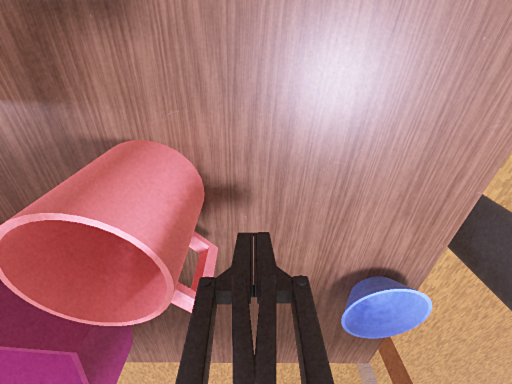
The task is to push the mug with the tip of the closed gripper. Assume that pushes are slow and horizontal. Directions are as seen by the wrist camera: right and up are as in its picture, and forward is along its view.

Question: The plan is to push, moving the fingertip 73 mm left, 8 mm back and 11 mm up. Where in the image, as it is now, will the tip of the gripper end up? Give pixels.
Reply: (124, 222)

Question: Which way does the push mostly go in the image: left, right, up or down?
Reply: left

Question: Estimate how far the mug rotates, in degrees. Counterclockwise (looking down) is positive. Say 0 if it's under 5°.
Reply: 28

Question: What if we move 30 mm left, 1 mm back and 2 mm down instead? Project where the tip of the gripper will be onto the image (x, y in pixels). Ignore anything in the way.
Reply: (202, 242)

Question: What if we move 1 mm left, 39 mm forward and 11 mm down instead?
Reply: (252, 242)
